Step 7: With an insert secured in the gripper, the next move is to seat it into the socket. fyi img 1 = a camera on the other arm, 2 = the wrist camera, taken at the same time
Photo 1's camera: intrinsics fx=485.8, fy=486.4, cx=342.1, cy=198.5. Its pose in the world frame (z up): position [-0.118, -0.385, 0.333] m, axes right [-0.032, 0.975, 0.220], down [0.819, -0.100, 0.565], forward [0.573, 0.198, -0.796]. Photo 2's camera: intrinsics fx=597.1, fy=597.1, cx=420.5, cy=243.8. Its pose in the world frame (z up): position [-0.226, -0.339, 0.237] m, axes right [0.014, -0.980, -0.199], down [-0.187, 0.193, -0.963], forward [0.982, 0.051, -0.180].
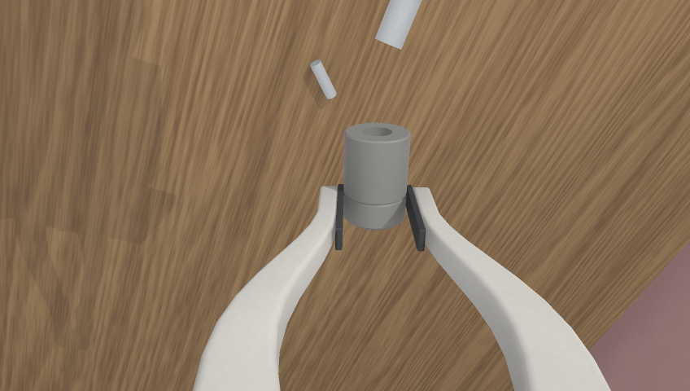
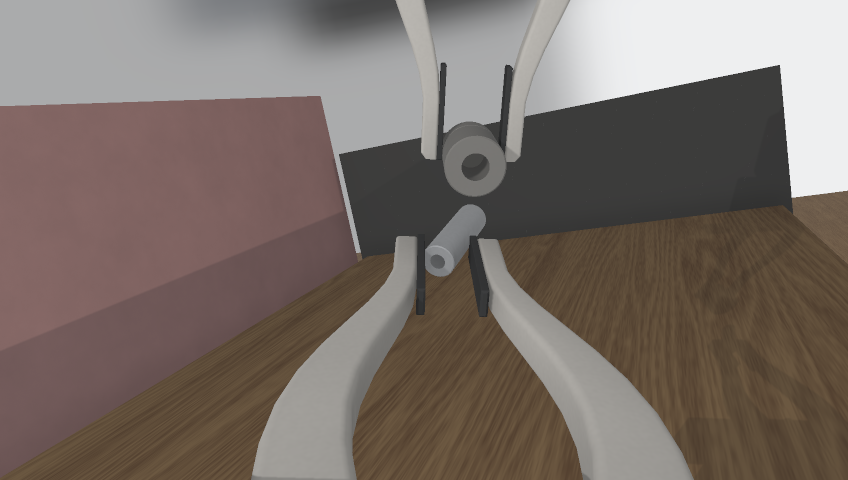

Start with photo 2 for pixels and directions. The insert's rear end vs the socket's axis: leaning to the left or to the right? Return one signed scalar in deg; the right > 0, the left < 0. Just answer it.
-21.4
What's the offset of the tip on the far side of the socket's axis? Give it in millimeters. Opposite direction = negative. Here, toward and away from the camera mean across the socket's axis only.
+7
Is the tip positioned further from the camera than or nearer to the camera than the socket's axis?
further
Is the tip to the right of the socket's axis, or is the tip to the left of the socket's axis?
left
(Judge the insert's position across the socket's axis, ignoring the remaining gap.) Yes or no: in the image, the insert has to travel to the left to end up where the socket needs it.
No
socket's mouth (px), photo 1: (377, 131)
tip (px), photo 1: (388, 44)
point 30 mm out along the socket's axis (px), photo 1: (382, 7)
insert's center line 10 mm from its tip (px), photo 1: (403, 5)
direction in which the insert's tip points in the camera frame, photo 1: [-0.37, 0.87, 0.31]
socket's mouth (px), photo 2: (475, 167)
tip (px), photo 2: (471, 218)
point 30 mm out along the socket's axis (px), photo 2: (487, 198)
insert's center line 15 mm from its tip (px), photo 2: (452, 242)
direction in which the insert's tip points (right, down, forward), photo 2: [0.36, -0.40, 0.84]
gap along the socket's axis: 21 mm
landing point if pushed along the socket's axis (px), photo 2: (465, 194)
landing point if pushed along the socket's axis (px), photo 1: (384, 123)
